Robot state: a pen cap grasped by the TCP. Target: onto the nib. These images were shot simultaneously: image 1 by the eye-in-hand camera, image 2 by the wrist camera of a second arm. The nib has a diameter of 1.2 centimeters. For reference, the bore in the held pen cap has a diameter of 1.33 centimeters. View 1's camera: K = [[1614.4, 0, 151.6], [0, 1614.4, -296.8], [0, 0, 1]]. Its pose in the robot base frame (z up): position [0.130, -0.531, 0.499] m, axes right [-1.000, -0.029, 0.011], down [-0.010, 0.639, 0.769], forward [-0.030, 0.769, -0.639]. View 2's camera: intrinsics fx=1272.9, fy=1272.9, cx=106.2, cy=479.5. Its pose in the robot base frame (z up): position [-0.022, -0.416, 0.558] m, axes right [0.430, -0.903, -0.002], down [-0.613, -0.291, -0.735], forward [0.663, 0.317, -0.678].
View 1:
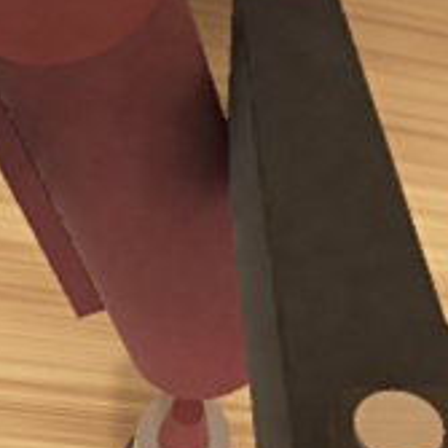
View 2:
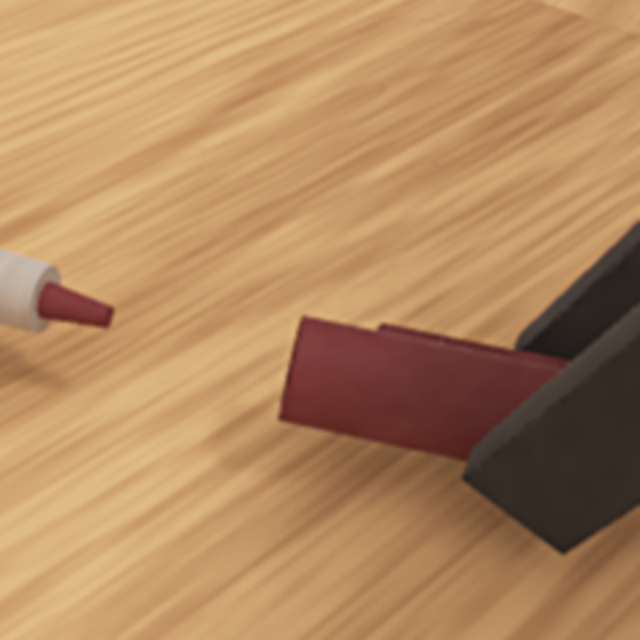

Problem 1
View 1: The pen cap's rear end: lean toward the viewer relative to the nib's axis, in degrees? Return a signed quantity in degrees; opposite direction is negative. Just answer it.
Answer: -3
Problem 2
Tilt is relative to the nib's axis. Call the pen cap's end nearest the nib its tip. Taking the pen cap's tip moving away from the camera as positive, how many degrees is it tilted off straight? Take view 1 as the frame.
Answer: -3°
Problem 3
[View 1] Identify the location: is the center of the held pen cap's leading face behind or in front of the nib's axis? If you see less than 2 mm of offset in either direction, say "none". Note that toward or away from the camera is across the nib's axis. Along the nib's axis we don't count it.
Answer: none
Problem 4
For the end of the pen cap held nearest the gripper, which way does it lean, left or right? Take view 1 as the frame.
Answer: left
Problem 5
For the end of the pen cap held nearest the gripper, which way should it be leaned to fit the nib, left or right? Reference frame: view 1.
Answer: right
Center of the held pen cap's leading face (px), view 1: (204, 318)
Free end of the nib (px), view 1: (187, 409)
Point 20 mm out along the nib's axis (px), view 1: (197, 348)
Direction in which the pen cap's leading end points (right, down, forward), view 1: [0.20, 0.70, 0.69]
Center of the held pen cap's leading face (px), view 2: (289, 367)
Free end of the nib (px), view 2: (109, 317)
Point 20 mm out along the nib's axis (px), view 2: (233, 351)
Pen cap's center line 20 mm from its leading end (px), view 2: (427, 397)
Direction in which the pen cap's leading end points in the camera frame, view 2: [-0.97, -0.22, 0.09]
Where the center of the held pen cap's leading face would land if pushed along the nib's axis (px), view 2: (108, 317)
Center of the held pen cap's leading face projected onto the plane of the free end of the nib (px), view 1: (189, 409)
